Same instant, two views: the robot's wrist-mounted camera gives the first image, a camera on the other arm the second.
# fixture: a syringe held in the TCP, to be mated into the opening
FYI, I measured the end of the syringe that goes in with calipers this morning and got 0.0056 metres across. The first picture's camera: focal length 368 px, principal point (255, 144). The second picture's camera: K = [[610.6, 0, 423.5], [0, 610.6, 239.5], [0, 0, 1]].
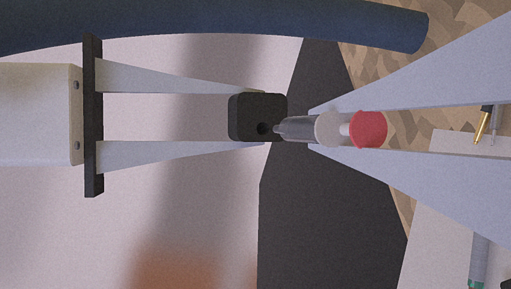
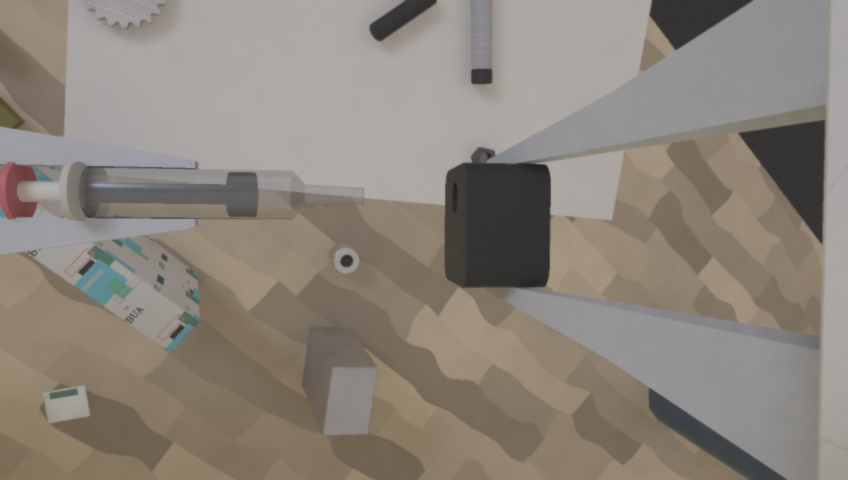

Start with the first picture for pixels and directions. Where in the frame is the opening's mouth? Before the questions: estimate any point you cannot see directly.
(262, 128)

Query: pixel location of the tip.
(276, 129)

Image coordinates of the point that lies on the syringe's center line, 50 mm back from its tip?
(322, 129)

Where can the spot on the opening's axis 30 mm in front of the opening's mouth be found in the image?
(282, 128)

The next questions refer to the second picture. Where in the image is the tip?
(363, 196)

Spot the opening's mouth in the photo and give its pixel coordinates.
(454, 197)

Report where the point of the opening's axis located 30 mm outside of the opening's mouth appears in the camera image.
(337, 196)

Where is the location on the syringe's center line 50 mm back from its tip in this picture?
(156, 193)

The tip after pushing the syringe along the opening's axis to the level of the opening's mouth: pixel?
(455, 197)

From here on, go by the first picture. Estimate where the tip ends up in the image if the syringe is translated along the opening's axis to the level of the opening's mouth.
(261, 128)

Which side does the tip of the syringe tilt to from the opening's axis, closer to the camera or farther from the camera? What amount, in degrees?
0°

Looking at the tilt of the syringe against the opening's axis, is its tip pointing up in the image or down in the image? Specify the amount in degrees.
0°

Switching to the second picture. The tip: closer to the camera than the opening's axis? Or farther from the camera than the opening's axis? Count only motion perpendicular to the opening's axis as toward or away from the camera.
Closer

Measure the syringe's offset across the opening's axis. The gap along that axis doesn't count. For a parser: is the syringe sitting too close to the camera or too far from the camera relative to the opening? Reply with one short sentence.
It is too close to the camera.
